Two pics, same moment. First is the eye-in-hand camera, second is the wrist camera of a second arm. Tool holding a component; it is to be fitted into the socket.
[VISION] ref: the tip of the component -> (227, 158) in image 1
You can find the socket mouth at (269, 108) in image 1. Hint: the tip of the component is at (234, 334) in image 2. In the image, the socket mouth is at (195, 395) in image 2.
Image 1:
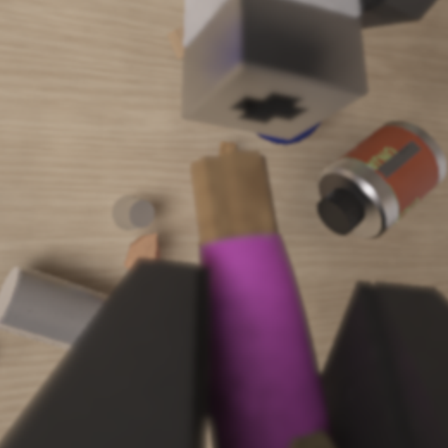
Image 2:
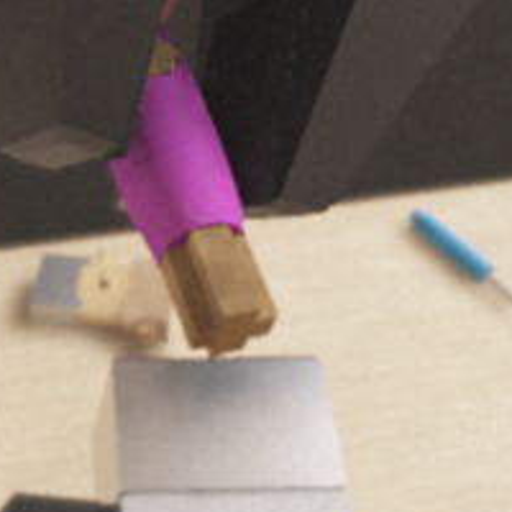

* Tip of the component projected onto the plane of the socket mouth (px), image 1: (227, 106)
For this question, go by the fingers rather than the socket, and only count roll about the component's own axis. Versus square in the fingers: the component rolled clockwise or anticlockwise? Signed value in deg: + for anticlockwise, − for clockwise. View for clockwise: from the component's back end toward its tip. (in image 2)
-25
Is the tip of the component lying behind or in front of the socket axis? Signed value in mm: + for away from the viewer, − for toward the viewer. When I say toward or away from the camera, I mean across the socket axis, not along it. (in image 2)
2.7
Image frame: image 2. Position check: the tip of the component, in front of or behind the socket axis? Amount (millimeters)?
2.7 mm behind
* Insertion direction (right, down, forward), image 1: [0.03, -0.92, 0.40]
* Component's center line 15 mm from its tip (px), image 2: (182, 202)
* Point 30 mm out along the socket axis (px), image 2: (159, 115)
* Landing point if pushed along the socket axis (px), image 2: (245, 402)
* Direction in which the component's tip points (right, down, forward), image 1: [-0.12, -0.95, 0.29]
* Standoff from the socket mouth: 6.3 mm
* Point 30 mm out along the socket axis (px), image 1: (279, 401)
